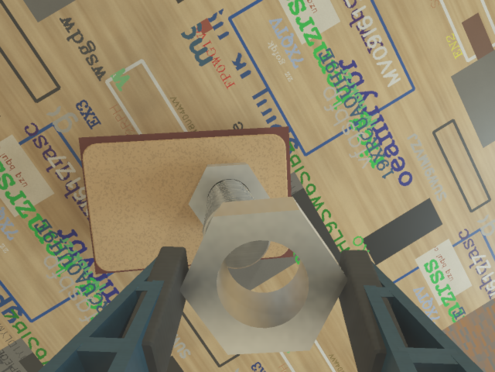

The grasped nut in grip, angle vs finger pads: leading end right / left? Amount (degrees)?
0.0 degrees
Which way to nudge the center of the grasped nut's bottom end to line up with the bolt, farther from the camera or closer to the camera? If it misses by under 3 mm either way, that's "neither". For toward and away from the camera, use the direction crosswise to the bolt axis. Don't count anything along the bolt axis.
closer
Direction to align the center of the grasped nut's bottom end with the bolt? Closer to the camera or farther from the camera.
closer
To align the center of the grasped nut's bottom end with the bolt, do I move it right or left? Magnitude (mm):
left, 5.7 mm
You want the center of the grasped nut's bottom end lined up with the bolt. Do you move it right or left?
left
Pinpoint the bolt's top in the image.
(237, 236)
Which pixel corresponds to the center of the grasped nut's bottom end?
(262, 257)
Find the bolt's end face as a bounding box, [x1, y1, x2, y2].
[205, 204, 269, 267]
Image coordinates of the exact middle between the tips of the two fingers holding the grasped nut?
(262, 267)
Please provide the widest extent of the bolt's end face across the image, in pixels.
65 px
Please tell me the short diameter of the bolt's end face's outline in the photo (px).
62 px
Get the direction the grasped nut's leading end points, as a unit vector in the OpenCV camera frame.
[0.05, -0.13, 0.99]
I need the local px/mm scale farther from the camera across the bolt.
2.9
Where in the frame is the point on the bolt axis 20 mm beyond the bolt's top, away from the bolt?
(242, 257)
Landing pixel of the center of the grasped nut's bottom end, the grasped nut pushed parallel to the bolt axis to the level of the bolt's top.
(260, 252)
